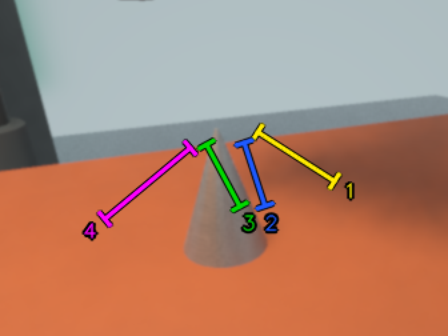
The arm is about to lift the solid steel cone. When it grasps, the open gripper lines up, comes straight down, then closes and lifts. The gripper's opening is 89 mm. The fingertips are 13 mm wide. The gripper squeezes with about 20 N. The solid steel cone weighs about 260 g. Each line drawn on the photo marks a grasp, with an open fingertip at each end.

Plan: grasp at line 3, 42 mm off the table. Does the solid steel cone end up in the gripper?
Yes.
